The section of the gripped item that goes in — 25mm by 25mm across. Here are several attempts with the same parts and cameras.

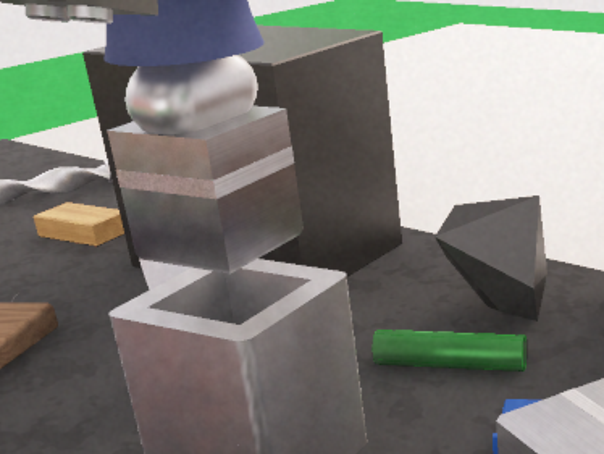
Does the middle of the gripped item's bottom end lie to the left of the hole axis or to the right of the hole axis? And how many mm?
0 mm
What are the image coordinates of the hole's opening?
(231, 293)
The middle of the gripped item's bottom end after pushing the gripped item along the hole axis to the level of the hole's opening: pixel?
(231, 293)

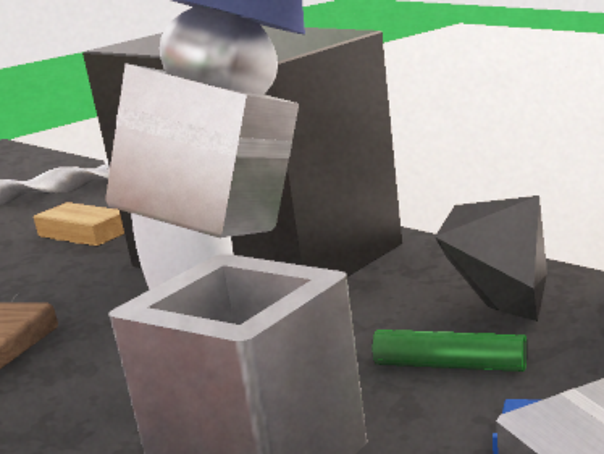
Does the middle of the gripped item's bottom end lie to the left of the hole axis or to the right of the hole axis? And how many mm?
5 mm left
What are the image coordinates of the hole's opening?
(231, 293)
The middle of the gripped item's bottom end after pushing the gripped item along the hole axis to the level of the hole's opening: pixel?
(210, 305)

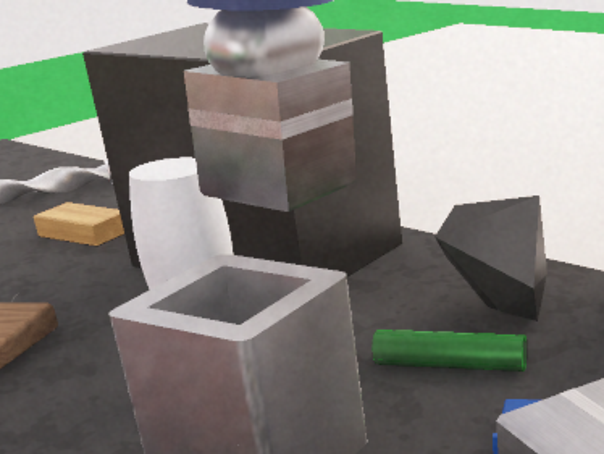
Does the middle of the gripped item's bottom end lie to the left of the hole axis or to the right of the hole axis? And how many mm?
14 mm right
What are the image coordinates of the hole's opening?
(231, 293)
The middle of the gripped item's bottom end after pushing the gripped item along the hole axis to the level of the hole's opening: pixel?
(290, 258)

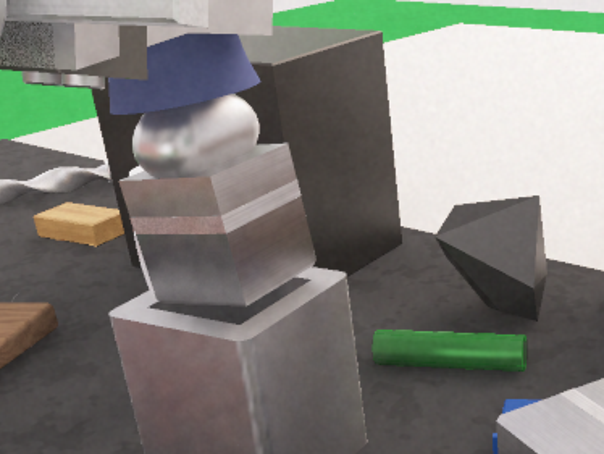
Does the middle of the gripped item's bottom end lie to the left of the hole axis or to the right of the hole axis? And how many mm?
2 mm right
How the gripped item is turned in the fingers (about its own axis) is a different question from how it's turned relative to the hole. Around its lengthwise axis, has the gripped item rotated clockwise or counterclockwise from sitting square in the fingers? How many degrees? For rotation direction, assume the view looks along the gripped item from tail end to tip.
0°
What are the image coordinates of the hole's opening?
(231, 293)
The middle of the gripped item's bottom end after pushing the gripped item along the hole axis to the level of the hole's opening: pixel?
(240, 290)

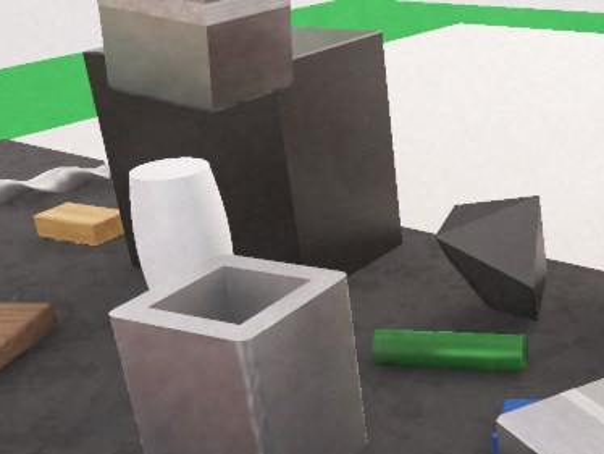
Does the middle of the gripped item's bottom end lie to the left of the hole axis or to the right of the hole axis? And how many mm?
2 mm right
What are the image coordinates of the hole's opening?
(231, 293)
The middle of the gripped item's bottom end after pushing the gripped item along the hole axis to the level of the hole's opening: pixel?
(240, 294)

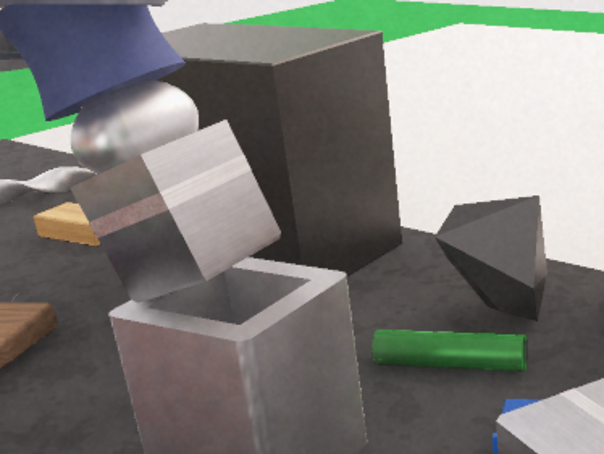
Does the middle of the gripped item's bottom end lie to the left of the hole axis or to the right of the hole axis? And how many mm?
4 mm left
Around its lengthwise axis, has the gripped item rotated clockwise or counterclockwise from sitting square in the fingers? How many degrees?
0°
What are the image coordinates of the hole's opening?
(231, 293)
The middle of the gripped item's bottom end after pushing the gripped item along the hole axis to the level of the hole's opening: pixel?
(213, 291)

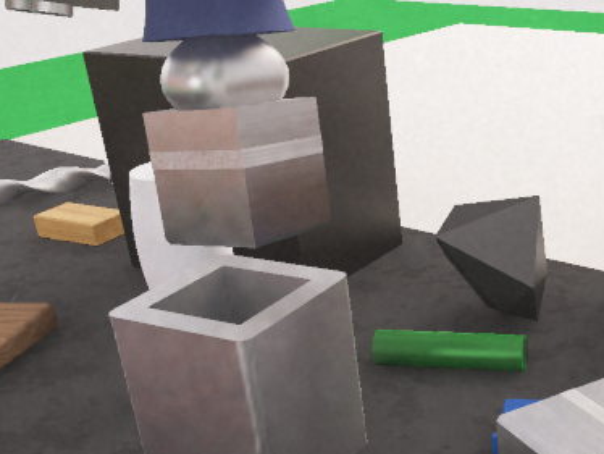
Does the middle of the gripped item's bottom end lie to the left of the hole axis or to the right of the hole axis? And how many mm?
6 mm right
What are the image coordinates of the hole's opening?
(231, 293)
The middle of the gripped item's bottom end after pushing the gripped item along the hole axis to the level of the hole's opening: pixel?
(259, 286)

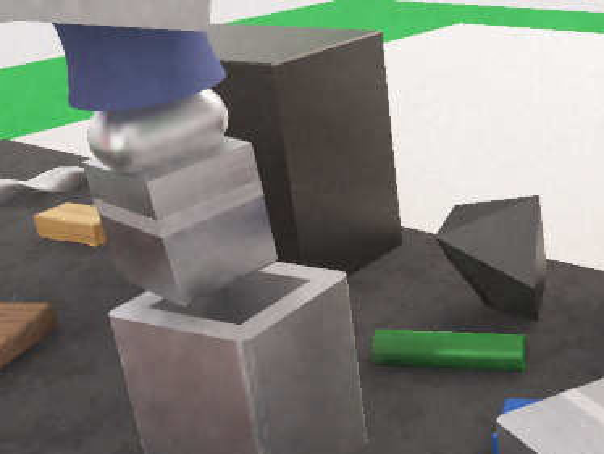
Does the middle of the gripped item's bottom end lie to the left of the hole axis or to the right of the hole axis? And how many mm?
6 mm left
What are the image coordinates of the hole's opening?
(231, 293)
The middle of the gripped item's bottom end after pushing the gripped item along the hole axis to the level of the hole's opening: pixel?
(202, 288)
